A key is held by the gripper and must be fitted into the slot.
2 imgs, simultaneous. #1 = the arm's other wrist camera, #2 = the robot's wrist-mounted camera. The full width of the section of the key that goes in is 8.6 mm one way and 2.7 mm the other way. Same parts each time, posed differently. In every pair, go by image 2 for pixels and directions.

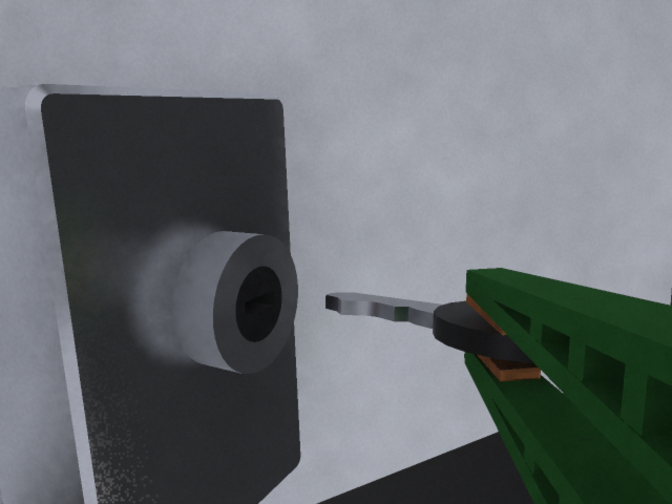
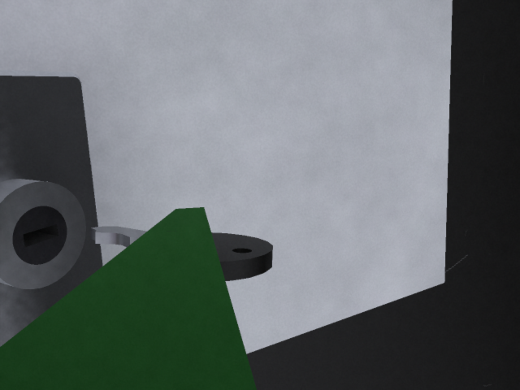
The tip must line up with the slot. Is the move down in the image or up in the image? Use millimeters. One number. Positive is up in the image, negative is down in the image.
-3.2

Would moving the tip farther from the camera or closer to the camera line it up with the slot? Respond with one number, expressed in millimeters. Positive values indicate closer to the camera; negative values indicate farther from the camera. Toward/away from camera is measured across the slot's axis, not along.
6.3

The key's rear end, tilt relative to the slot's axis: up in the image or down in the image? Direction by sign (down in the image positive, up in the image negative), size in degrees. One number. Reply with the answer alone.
0.1

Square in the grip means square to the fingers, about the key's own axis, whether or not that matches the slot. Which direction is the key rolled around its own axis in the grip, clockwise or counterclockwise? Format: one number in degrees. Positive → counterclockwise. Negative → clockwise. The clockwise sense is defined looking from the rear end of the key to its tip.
-7.5

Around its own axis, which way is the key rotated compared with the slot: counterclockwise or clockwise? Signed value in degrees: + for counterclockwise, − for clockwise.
-7.5
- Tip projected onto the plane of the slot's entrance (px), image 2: (65, 227)

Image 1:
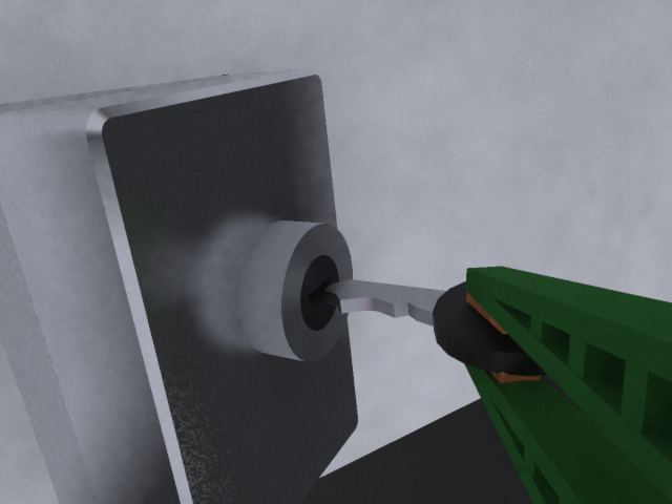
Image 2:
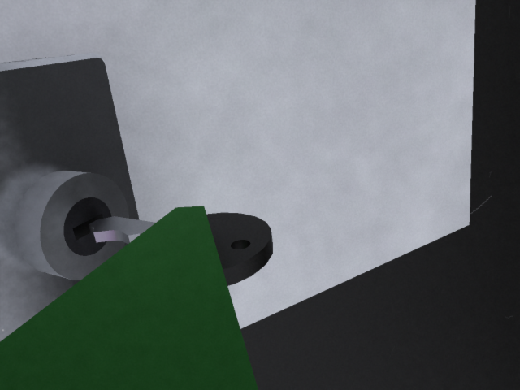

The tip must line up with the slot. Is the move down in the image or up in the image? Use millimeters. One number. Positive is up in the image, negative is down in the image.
-0.1

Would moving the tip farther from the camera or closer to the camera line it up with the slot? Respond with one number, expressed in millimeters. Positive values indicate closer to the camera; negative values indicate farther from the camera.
0.1

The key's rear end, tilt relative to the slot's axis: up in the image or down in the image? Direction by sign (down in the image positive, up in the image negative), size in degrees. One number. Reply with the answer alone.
0.0

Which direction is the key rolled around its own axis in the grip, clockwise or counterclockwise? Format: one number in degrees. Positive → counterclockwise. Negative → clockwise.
10.1

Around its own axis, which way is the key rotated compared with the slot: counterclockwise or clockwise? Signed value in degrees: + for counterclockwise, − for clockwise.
1.5
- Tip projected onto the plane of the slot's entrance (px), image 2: (89, 226)

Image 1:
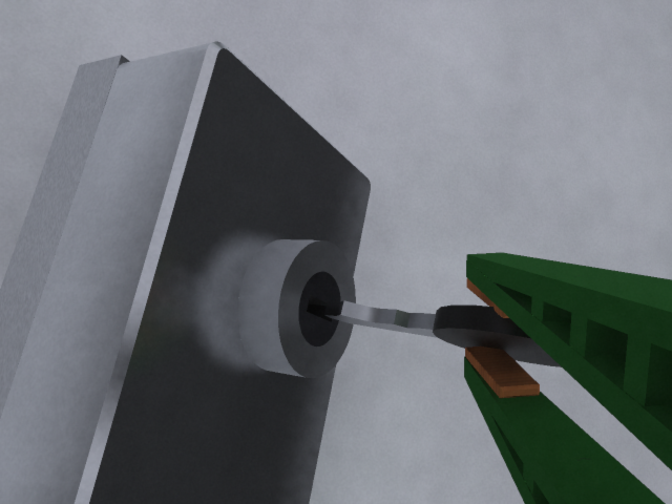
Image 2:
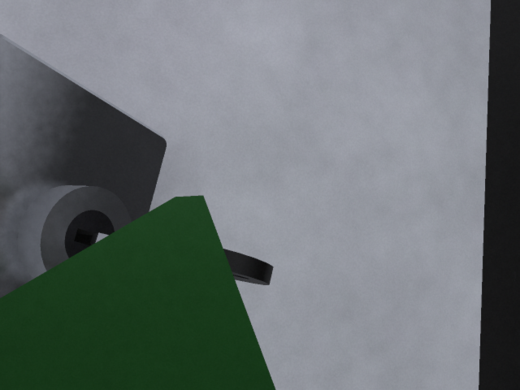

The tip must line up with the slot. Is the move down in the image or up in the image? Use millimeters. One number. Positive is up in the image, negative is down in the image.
0.0

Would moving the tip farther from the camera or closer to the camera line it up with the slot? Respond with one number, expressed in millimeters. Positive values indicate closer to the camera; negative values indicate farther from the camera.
-0.2

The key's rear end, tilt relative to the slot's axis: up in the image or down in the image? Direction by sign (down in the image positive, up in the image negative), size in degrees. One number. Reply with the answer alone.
2.3

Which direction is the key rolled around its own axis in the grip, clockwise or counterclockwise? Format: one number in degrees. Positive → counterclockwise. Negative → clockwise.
-31.2

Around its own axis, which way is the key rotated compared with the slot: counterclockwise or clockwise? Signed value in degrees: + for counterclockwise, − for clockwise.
-0.7
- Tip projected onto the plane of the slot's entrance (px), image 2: (90, 238)

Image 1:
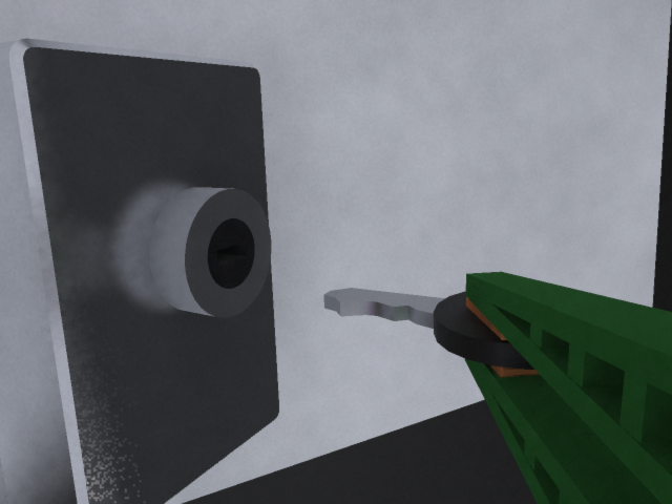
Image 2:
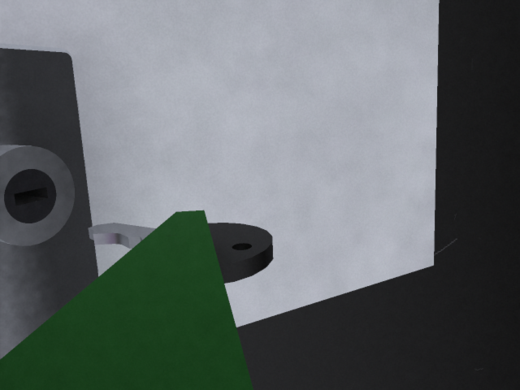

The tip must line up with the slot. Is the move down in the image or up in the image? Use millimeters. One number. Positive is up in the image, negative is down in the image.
6.2

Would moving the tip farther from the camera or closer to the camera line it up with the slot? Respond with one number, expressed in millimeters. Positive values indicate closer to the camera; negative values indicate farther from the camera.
3.6

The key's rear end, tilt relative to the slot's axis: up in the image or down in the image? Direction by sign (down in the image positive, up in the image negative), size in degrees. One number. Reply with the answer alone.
-1.4

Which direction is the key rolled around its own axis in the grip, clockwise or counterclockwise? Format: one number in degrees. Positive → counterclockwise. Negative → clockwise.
1.4

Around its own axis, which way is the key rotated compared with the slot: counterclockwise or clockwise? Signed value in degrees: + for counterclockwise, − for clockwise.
1.4
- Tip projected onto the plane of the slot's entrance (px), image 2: (38, 220)

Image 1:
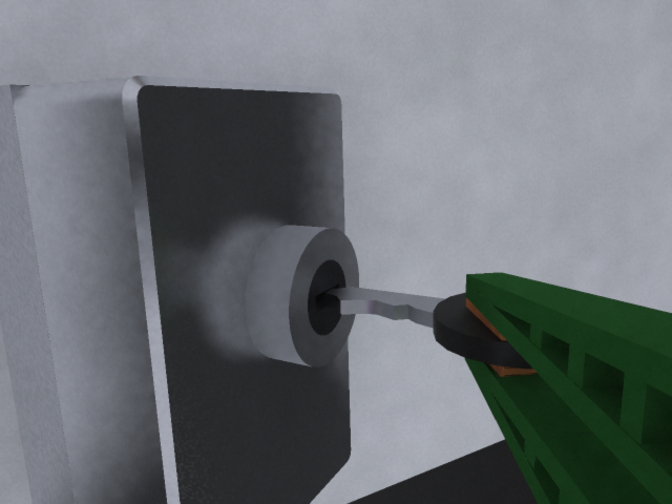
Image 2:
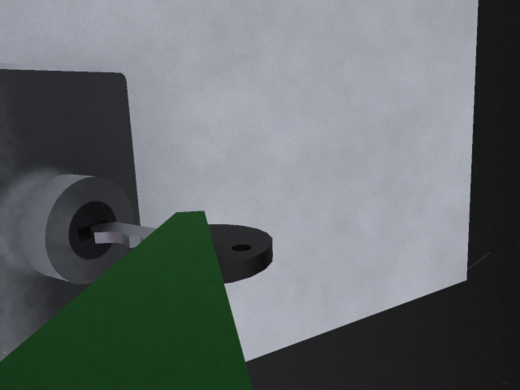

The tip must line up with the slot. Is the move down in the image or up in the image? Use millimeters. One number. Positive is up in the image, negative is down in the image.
0.0

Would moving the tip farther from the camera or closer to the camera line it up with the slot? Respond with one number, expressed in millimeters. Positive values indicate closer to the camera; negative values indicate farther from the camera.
0.0

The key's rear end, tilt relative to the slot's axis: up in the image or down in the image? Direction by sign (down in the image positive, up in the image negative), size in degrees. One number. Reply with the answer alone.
0.0

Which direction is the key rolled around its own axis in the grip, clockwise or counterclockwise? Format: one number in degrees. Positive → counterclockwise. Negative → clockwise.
0.0

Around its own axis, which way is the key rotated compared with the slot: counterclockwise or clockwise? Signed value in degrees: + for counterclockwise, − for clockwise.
0.0
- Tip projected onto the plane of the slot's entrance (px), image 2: (93, 230)
